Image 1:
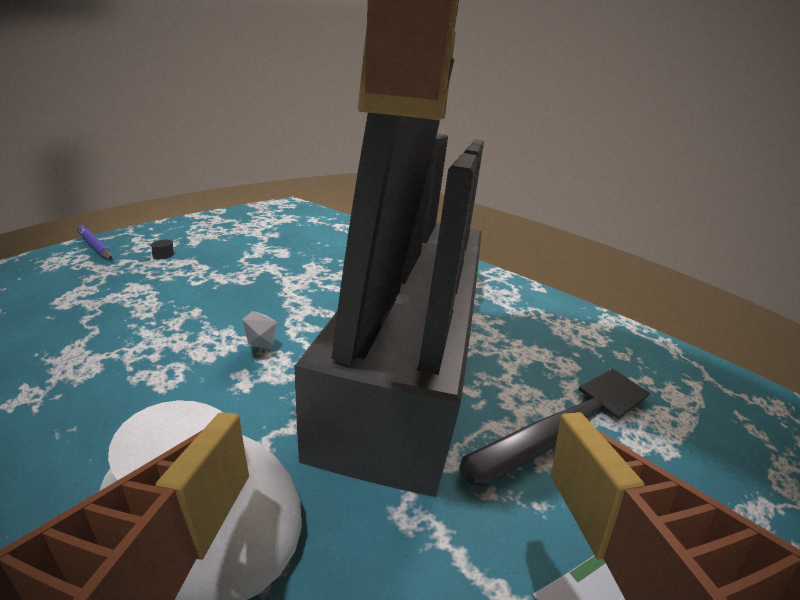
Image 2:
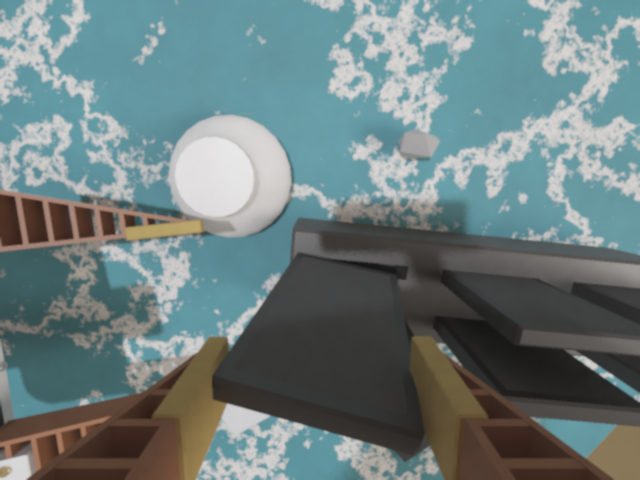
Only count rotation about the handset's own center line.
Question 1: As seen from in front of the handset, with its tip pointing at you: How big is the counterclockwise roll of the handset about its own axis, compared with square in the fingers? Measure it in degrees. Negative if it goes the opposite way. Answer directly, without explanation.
11
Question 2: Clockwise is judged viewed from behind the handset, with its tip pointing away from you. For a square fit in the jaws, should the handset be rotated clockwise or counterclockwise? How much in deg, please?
counterclockwise, 11 deg
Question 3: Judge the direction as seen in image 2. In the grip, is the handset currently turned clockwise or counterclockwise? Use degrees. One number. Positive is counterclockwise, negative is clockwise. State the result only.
-11
